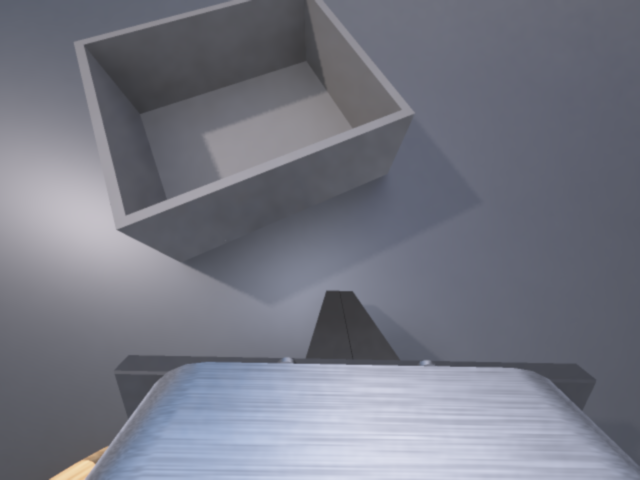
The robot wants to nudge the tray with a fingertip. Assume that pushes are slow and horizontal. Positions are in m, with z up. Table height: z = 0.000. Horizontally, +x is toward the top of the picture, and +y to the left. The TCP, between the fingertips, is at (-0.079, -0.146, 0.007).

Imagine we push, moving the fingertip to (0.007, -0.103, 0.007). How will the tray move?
It slides along with almost no turn.
